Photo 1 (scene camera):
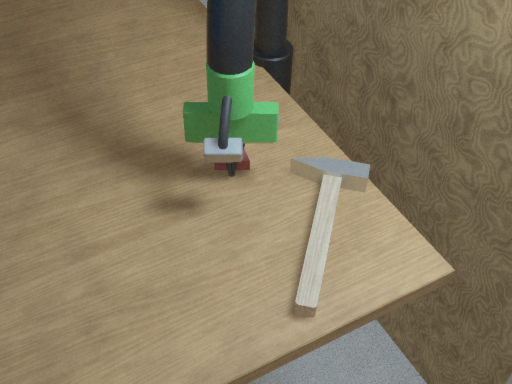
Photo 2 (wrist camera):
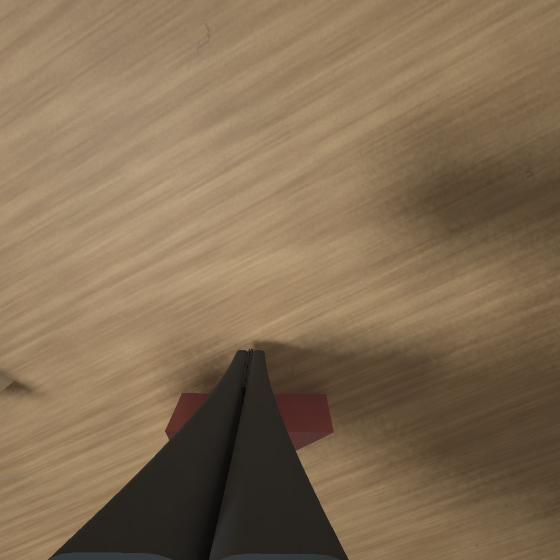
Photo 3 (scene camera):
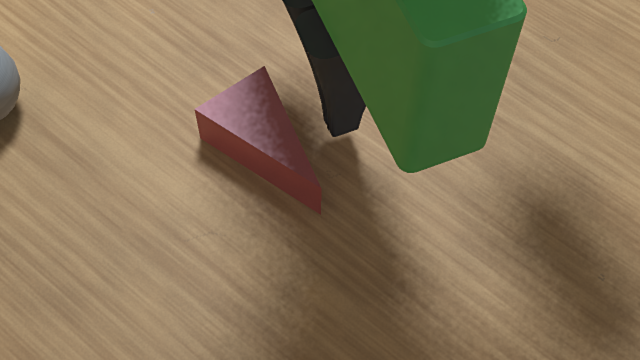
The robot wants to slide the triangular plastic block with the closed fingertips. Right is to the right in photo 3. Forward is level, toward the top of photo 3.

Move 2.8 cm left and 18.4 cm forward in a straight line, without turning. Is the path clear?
No.
